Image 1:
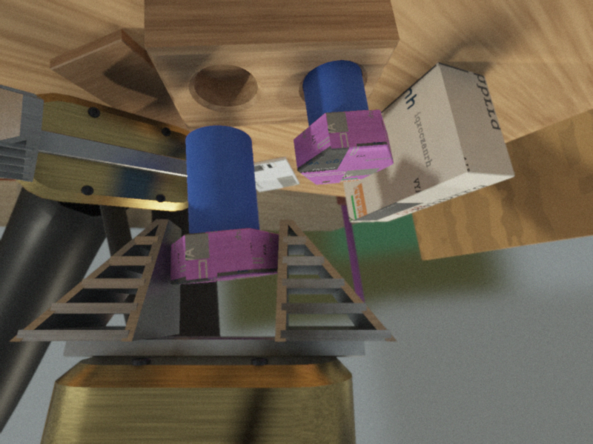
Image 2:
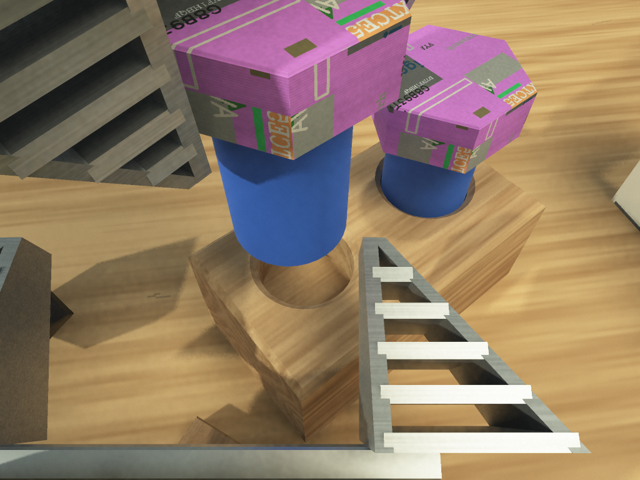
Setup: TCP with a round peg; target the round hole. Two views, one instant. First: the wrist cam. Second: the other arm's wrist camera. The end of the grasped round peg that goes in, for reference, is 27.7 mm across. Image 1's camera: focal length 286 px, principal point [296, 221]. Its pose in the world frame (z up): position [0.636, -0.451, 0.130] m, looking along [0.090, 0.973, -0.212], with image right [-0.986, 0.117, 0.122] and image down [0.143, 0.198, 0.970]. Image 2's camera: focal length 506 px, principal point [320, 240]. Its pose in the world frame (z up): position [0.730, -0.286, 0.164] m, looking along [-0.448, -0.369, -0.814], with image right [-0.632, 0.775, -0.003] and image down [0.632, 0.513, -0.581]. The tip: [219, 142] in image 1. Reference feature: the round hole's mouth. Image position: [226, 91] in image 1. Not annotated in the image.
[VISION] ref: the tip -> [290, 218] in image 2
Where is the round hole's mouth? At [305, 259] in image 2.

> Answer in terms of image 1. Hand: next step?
Move the round peg 4.7 mm right and 1.7 mm to the near side. Then slide it straight in.
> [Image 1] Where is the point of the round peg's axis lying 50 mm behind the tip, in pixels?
[227, 257]
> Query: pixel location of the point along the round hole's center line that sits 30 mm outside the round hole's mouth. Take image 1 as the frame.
[231, 152]
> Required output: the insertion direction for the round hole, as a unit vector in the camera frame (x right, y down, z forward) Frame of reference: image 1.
[-0.12, -0.97, 0.21]
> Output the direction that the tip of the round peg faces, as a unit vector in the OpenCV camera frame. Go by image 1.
[-0.11, -0.97, 0.20]
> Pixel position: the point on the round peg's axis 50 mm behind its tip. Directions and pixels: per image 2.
[274, 33]
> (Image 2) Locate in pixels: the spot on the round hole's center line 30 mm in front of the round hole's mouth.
[302, 190]
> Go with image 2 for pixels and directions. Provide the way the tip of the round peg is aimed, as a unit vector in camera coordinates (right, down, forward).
[0.00, 0.57, 0.82]
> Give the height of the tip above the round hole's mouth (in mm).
24.3 mm
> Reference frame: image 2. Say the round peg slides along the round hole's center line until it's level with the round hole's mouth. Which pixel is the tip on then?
[294, 270]
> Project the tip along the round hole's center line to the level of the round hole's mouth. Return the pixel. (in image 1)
[216, 93]
